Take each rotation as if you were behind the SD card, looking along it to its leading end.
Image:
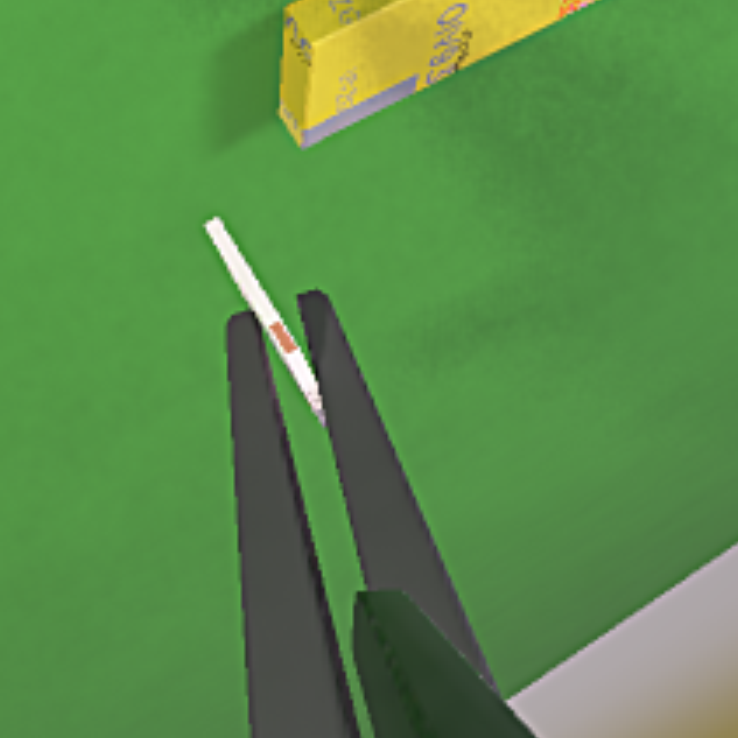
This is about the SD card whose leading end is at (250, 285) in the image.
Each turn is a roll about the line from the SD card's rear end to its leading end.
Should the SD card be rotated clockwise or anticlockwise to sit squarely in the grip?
Anticlockwise

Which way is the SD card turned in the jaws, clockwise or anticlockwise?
Clockwise
